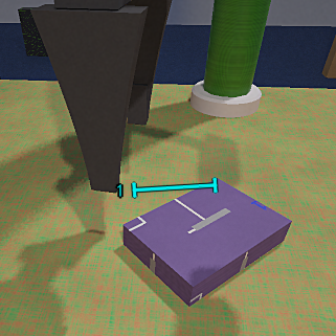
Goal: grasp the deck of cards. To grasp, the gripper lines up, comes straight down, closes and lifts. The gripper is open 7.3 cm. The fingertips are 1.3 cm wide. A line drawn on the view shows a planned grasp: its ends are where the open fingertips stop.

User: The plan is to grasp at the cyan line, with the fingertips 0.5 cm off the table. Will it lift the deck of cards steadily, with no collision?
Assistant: No
